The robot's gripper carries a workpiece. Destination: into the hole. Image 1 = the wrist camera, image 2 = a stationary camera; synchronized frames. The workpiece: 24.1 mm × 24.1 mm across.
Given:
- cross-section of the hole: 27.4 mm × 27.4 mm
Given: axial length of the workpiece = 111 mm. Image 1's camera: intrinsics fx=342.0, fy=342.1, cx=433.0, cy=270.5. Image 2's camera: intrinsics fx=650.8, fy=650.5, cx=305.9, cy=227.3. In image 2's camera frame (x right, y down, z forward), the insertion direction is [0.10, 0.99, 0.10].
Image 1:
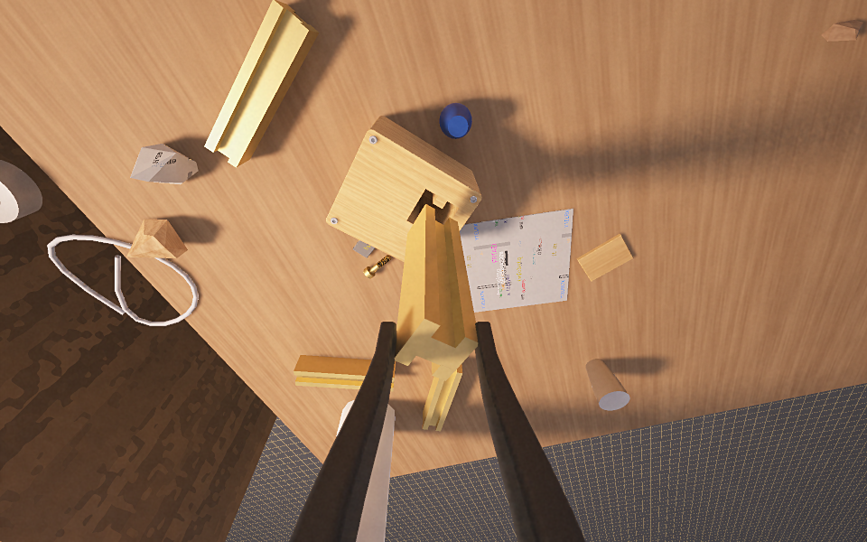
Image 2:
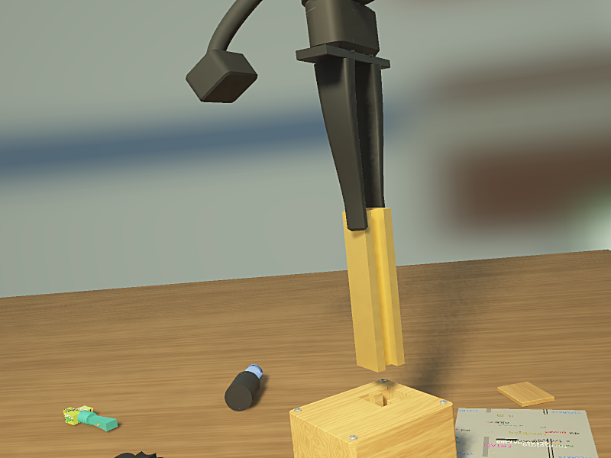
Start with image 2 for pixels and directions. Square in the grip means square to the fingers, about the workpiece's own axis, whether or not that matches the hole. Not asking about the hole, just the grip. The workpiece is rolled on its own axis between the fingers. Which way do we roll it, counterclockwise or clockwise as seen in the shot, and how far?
Counterclockwise, 31.0°
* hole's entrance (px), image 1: (432, 214)
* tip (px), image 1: (432, 227)
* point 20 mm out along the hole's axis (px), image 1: (432, 226)
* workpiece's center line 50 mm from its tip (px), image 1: (433, 267)
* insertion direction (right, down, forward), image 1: [-0.01, -0.53, 0.85]
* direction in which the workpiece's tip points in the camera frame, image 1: [-0.01, -0.53, 0.85]
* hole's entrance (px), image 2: (384, 396)
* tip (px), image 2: (380, 364)
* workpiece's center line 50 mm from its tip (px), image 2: (374, 295)
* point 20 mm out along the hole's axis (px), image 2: (382, 369)
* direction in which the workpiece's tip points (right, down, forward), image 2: [0.10, 0.99, 0.10]
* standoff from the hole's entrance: 0.024 m
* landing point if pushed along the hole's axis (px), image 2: (383, 396)
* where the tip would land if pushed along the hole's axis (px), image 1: (431, 213)
